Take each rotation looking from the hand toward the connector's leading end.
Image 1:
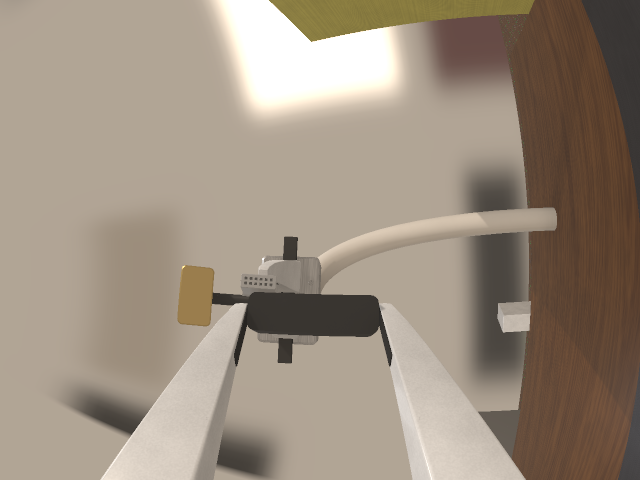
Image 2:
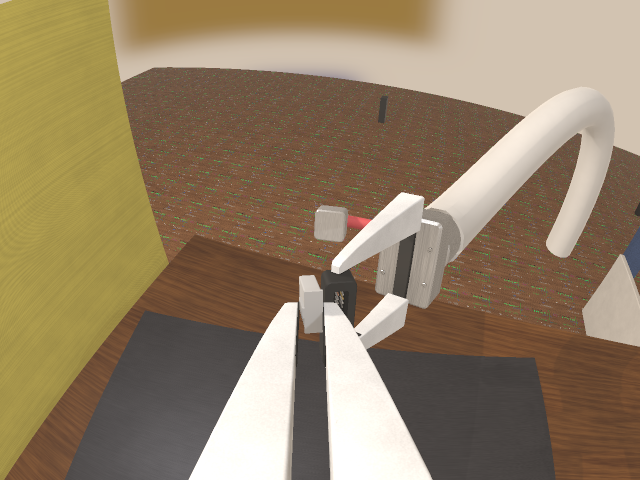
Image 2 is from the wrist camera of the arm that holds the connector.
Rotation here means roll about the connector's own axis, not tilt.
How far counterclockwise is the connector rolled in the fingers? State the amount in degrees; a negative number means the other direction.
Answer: 1
